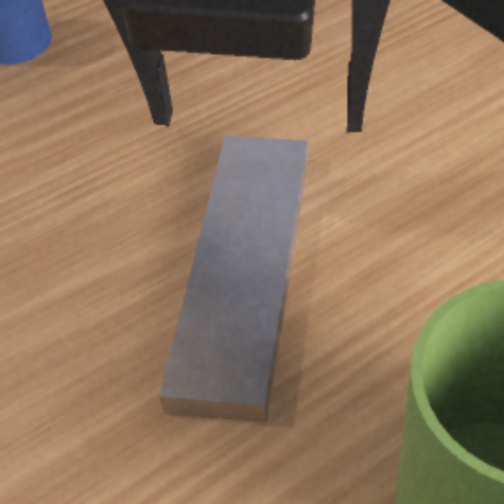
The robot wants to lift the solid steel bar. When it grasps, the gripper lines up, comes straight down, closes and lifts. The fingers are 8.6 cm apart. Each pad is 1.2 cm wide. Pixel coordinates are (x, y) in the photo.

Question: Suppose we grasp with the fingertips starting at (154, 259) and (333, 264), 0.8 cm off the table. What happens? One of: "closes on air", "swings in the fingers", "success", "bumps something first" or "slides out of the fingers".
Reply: success
